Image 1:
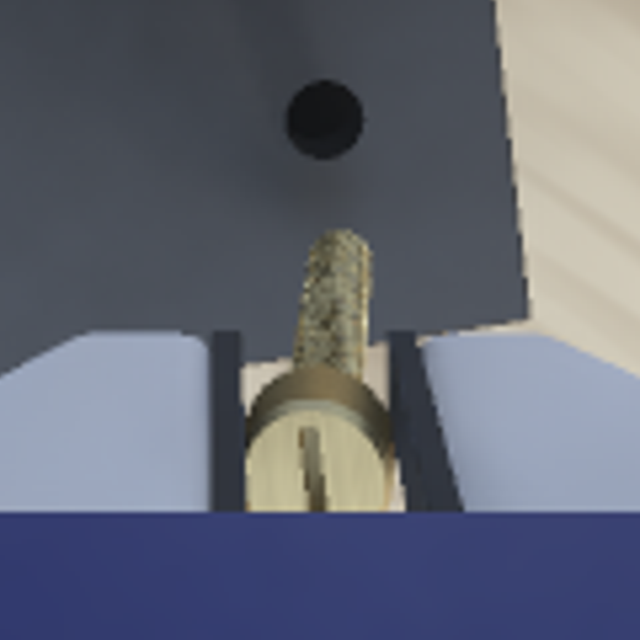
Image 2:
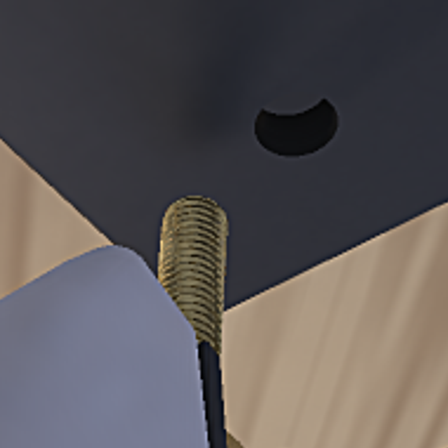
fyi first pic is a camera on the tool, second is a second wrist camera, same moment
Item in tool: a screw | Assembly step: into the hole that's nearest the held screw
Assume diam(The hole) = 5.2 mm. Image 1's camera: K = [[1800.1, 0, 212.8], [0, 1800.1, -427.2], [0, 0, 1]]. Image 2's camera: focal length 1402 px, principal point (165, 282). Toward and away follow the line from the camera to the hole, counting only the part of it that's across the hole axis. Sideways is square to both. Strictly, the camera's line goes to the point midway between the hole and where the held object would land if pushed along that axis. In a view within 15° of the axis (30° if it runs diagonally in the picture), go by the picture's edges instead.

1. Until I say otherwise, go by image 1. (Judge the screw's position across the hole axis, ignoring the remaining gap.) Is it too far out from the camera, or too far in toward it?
Too far out from the camera, 7 mm.
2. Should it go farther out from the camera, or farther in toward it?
Farther in toward the camera, 7 mm.
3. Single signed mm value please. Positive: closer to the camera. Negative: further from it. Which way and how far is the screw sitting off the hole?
-7
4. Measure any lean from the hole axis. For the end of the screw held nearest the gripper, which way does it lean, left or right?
left
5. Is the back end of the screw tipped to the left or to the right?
left
